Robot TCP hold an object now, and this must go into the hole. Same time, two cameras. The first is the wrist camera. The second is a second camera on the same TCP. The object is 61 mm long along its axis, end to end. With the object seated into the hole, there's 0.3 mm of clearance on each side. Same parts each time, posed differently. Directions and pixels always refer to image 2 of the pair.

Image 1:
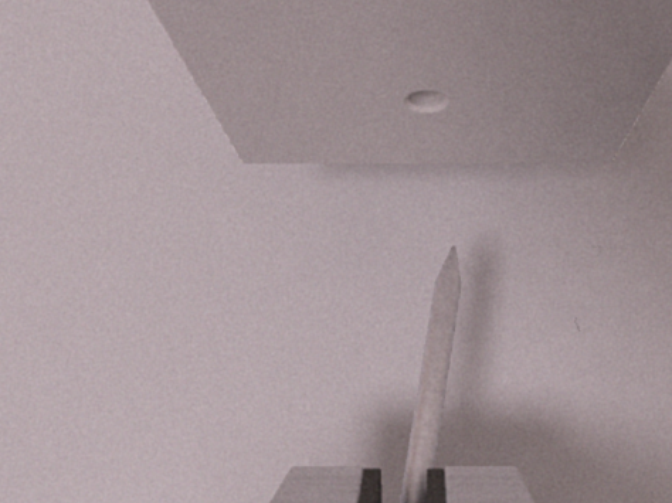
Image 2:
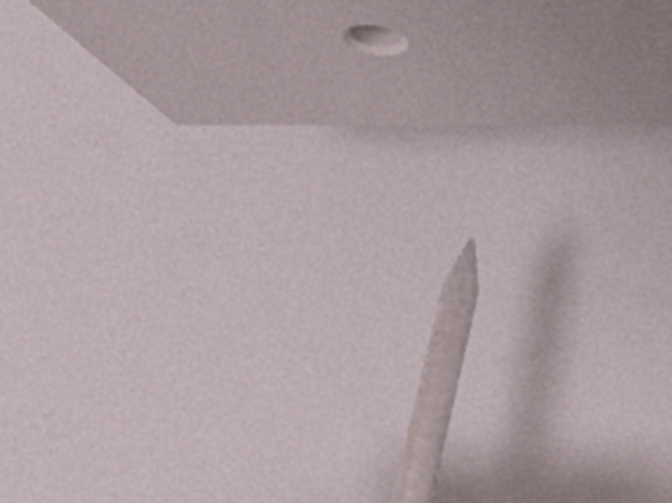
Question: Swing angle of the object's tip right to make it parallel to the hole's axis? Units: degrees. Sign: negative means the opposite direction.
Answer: -10

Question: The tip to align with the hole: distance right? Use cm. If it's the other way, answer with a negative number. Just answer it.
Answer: -0.90

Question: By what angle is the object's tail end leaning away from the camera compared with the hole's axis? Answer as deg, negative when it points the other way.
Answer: -5

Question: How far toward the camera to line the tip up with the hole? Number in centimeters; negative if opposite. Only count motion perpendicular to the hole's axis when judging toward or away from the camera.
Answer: 1.96

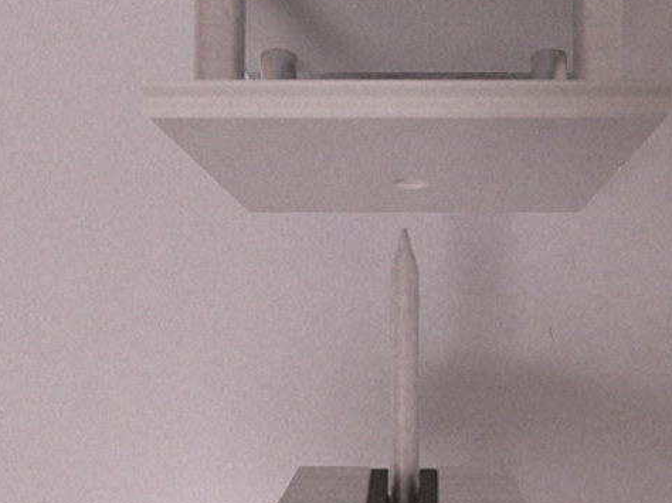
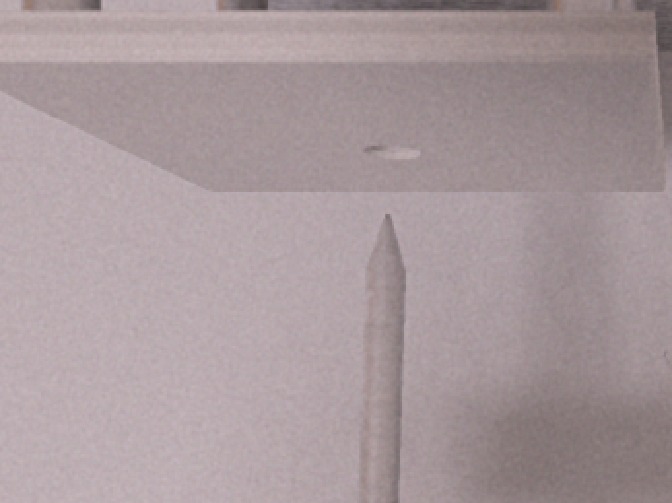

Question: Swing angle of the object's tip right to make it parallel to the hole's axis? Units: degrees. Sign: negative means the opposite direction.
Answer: -1

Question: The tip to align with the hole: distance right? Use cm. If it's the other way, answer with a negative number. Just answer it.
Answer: 0.03

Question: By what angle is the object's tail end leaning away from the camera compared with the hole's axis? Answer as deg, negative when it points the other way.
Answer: -5

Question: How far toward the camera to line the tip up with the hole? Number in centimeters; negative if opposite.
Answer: 0.23

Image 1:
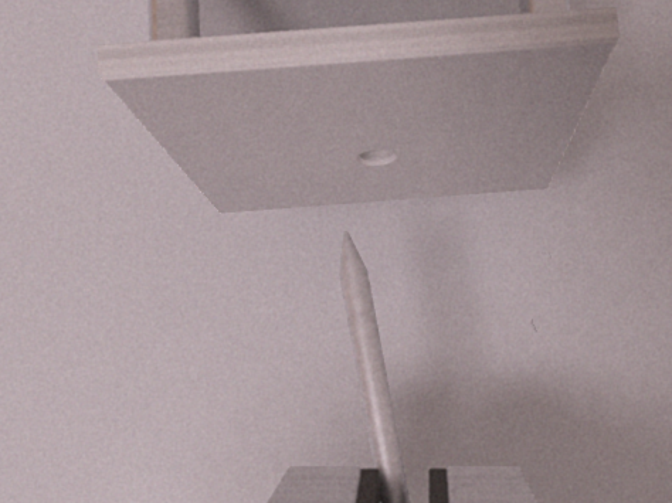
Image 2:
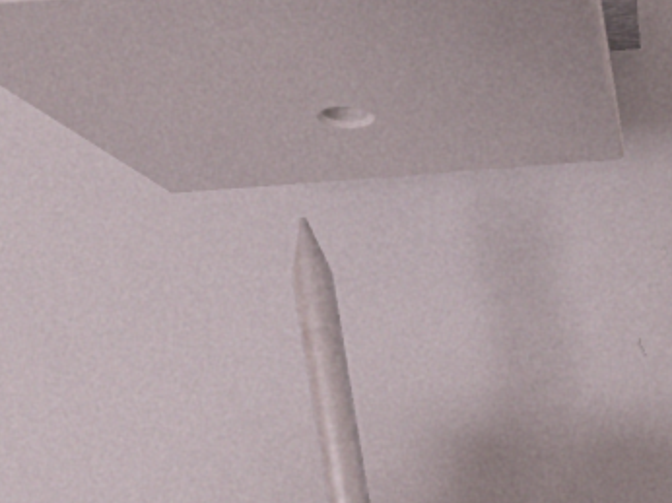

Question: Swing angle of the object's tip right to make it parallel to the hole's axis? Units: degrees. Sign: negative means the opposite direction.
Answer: 7

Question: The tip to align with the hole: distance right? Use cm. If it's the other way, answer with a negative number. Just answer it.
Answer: 0.40

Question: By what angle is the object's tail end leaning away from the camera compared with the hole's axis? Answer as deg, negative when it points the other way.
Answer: 1

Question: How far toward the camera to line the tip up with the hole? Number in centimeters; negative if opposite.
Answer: 0.23

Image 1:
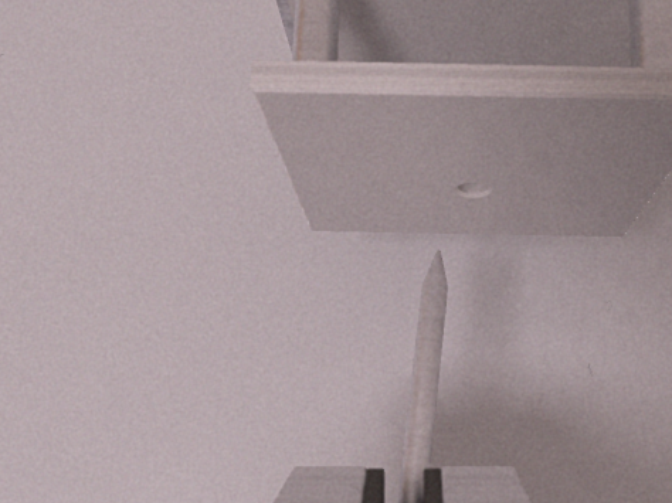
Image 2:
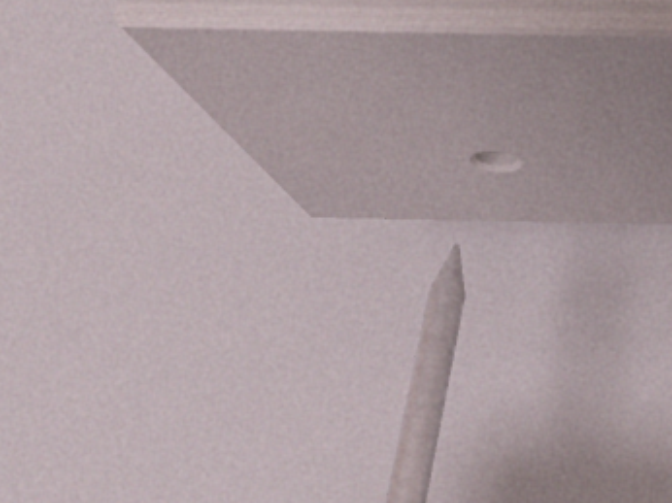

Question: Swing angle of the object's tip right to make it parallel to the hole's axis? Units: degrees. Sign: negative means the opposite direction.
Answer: -6

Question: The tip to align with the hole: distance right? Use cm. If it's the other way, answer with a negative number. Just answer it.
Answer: 0.32

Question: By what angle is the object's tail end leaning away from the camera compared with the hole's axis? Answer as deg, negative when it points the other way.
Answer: -7

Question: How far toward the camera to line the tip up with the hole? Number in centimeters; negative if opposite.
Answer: 0.57

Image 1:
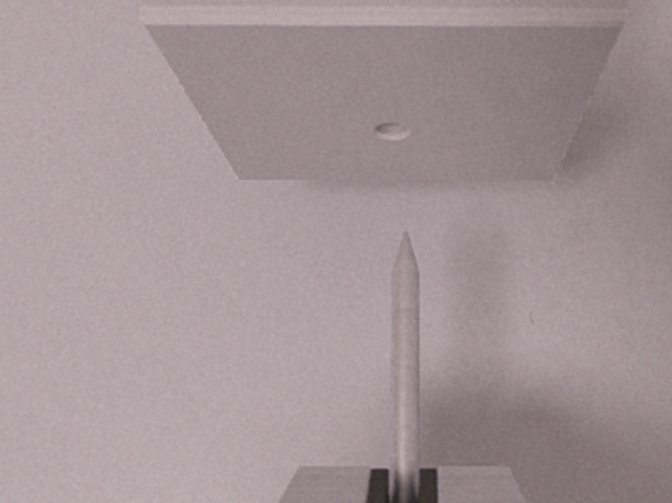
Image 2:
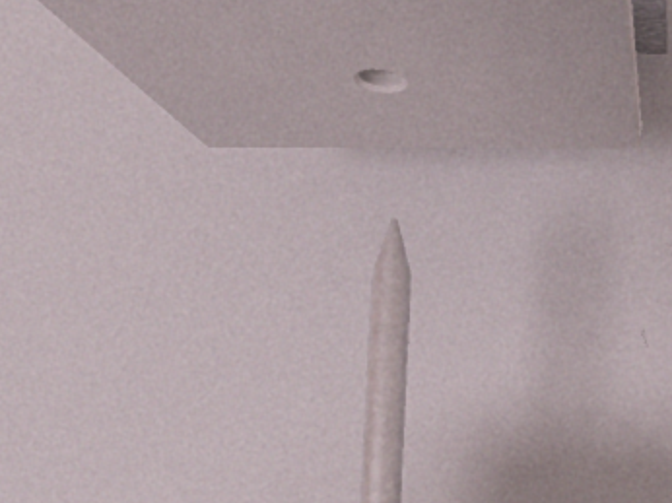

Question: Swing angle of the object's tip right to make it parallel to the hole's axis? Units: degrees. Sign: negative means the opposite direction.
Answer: 0

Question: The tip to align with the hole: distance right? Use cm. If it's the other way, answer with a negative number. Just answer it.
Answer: -0.19

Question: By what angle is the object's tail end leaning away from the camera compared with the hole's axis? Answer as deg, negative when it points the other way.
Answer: 0

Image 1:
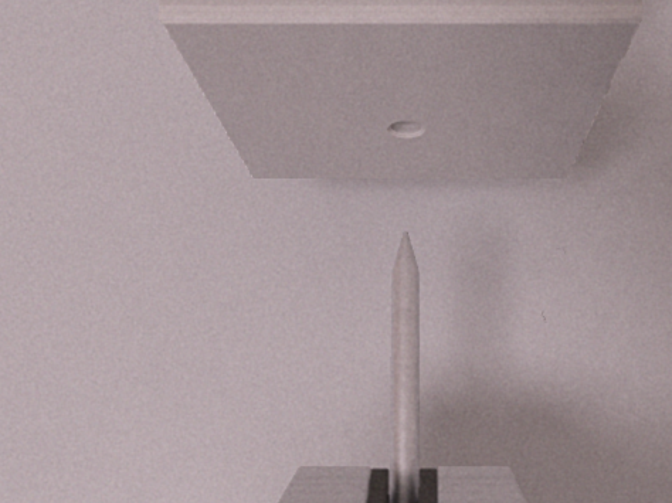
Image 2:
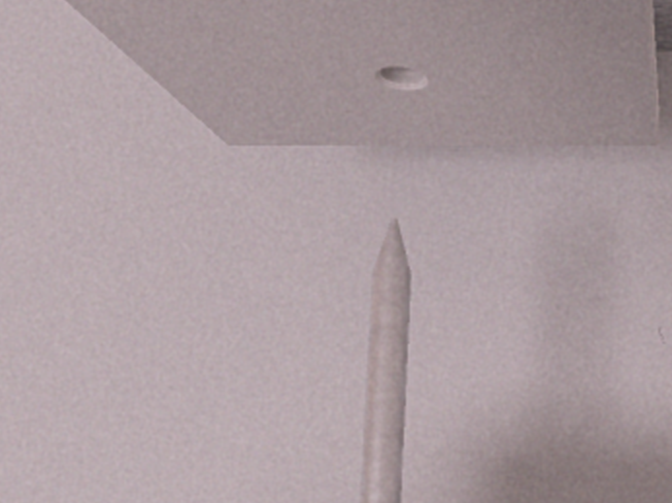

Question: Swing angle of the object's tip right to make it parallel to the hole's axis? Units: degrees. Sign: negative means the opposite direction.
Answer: 0

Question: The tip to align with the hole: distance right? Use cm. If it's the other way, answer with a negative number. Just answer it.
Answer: 0.00

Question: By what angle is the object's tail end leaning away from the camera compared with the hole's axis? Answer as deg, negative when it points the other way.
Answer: 0

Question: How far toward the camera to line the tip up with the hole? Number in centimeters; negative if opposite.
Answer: 0.00
